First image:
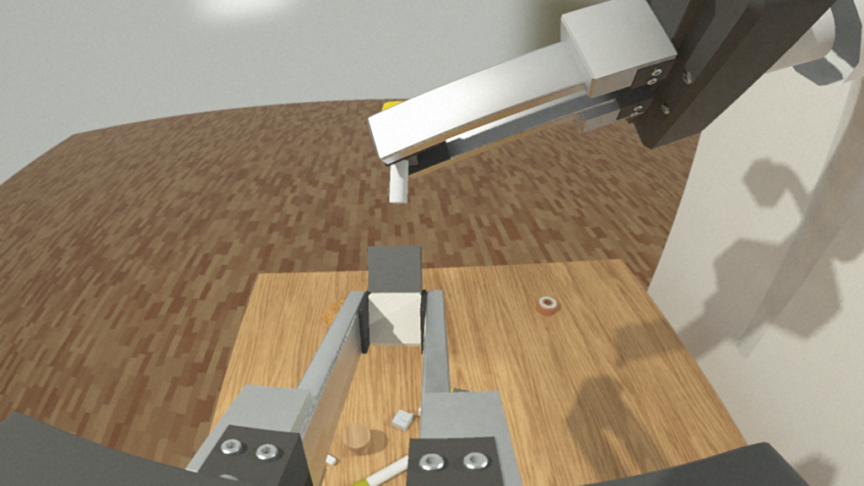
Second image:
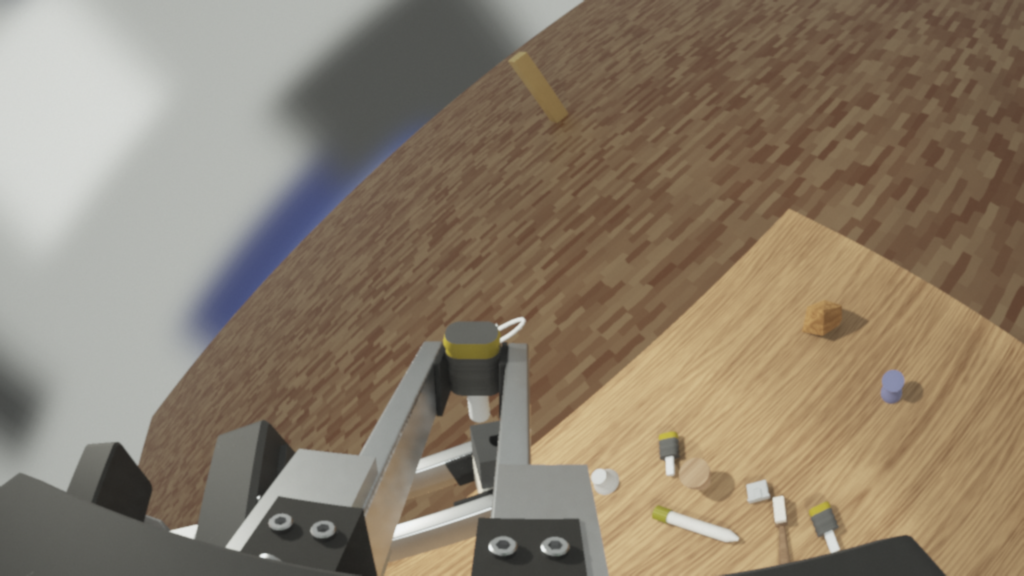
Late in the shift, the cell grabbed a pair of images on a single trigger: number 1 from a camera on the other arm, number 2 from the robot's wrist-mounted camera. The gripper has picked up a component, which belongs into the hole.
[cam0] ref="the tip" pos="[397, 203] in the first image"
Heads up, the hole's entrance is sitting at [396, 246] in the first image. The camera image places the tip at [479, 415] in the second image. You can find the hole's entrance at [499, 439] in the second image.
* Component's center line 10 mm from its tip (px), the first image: [398, 179]
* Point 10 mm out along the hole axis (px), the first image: [396, 224]
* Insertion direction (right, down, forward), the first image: [0.01, 1.00, -0.05]
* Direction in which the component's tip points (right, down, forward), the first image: [-0.02, 1.00, -0.02]
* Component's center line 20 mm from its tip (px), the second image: [476, 379]
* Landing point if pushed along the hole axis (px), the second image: [481, 445]
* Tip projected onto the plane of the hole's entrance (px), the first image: [397, 246]
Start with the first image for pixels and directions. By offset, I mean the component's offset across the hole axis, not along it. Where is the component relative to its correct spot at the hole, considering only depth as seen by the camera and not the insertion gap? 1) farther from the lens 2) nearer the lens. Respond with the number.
2
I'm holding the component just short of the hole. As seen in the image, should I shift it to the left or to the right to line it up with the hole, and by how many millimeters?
To the left, 1 mm
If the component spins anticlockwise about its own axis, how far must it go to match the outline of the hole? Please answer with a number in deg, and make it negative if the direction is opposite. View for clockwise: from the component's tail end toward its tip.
16
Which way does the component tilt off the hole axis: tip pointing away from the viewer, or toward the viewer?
Away
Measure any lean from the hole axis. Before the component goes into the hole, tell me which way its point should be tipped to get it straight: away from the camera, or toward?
Toward
